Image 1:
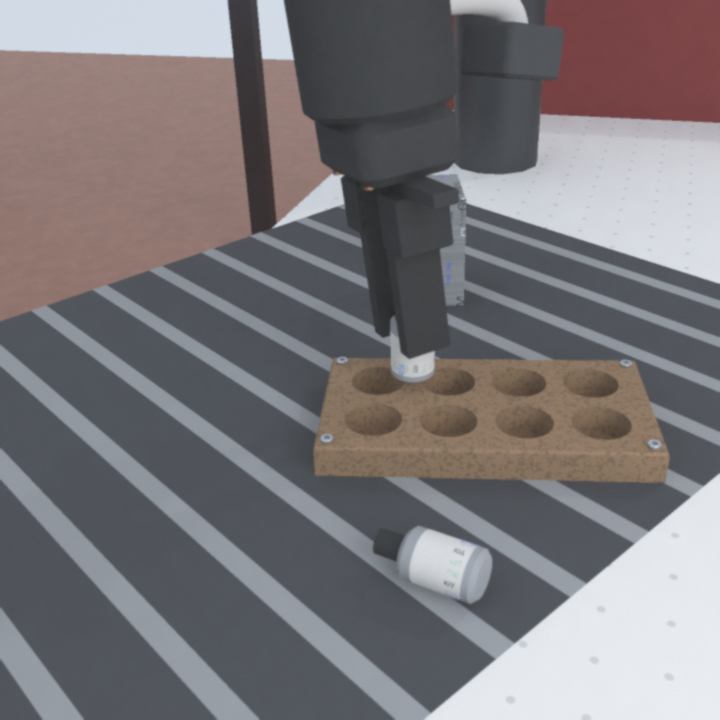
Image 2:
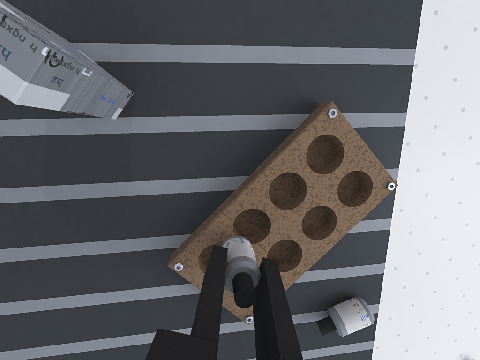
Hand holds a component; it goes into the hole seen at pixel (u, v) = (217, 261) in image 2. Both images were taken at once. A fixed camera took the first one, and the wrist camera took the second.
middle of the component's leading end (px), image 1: (412, 374)
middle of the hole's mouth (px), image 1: (378, 380)
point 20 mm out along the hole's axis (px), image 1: (377, 344)
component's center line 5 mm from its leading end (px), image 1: (412, 365)
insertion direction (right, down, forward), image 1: [0.04, 0.86, 0.50]
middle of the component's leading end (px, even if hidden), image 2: (236, 248)
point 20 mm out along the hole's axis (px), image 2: (217, 281)
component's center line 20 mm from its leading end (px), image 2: (239, 267)
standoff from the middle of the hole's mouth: 4.3 mm
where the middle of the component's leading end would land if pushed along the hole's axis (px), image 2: (235, 245)
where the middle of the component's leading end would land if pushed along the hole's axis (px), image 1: (412, 382)
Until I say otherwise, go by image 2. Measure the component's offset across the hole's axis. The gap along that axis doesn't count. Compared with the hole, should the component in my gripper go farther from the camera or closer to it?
It should go farther from the camera.
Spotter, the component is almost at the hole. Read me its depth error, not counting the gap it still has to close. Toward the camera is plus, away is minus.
+10.2 mm
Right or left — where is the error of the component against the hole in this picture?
Right
